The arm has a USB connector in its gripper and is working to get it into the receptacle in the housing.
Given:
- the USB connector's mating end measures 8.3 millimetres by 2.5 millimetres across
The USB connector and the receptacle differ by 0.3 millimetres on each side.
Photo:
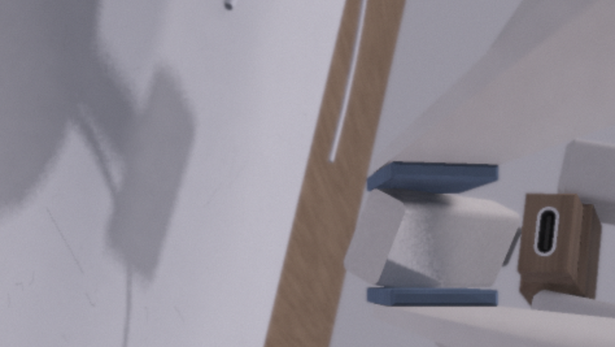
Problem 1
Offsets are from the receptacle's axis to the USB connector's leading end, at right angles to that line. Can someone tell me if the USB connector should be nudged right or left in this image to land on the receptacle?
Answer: It should be nudged right.
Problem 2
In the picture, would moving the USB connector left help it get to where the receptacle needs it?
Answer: No
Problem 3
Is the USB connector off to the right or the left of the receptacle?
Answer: It's off to the left.
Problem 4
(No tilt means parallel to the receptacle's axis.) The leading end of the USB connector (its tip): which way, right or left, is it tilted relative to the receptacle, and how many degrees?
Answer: Right, 15°
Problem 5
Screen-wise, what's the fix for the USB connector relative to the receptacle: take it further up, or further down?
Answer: Take it further up on the screen.
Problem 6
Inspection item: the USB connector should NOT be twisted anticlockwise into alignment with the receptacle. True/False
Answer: False
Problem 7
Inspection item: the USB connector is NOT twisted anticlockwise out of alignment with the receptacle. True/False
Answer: True
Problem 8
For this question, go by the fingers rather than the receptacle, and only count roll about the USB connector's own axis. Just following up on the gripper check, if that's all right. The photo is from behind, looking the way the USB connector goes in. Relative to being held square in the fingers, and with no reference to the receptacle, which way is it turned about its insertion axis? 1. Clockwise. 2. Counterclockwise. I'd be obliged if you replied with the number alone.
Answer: 1
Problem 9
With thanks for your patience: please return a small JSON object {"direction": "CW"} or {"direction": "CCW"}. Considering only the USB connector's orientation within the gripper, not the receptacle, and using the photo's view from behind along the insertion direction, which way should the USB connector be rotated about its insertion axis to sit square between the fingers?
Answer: {"direction": "CCW"}
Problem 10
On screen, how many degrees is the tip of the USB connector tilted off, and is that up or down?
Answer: 15°, up
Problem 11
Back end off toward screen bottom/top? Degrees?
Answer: Toward screen bottom, 15°
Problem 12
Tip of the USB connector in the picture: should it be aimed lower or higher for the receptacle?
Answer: lower
